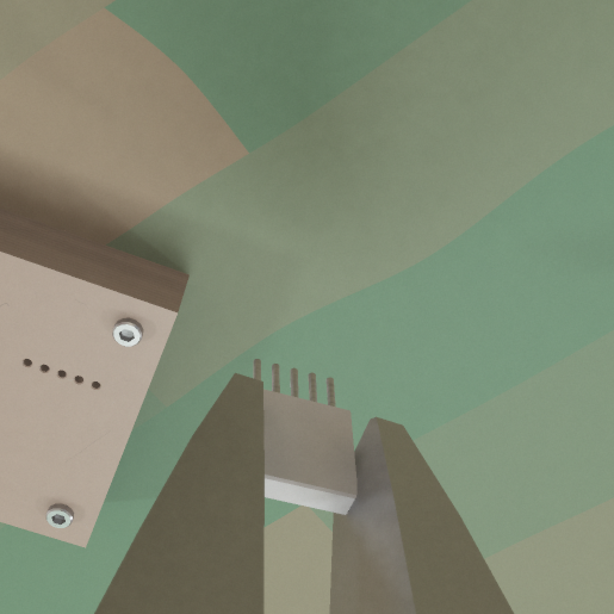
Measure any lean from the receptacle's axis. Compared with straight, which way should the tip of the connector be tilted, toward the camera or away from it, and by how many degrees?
Away from the camera, 3.9°

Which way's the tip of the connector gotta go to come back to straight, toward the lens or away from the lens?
Away

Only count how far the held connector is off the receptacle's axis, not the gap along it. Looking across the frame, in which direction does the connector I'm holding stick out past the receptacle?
To the right.

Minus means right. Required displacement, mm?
30 mm

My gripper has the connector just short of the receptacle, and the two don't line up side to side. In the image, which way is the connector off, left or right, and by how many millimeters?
Right, 30 mm

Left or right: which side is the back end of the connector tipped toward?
Right

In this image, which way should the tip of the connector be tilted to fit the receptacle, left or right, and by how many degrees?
Right, 7.1 degrees

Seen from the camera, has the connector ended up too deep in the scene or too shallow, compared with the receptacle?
Too shallow

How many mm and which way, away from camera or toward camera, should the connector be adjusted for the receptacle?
19 mm away from the camera.
